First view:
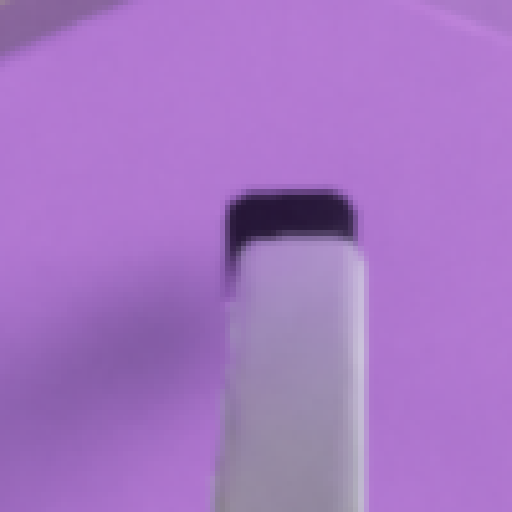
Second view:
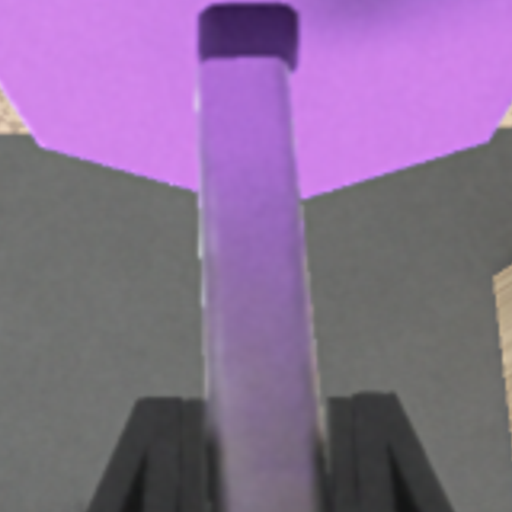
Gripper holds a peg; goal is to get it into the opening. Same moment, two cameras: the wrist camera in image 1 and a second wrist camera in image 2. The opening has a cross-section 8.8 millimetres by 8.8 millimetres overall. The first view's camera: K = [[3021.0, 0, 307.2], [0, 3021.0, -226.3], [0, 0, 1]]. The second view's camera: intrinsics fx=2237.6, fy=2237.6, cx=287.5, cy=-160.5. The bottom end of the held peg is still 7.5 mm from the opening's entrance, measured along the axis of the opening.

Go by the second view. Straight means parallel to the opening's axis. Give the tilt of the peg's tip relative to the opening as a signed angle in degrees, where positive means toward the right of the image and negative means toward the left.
-2°
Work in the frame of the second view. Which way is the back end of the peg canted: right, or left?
It's canted right.
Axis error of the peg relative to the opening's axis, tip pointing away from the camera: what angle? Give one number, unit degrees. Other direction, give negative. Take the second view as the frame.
6
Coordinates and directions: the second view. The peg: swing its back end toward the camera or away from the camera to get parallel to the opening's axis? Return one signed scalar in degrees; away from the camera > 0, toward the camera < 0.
6
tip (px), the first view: (301, 295)
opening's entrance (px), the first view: (290, 256)
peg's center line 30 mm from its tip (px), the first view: (289, 496)
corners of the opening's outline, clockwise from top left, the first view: (222, 192), (355, 189), (357, 319), (225, 322)
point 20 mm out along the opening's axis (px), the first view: (296, 340)
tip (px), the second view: (242, 93)
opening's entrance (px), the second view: (249, 42)
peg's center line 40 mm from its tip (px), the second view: (264, 437)
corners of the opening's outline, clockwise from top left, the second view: (197, 3), (299, 2), (299, 79), (200, 80)
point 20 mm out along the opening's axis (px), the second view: (248, 205)
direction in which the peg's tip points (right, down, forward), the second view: [-0.06, -0.50, 0.87]
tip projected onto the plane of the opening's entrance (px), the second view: (242, 36)
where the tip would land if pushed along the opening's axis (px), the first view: (298, 265)
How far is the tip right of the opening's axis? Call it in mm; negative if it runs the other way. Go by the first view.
0.6
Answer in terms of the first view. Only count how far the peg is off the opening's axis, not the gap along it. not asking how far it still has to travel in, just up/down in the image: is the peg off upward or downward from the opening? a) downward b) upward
a
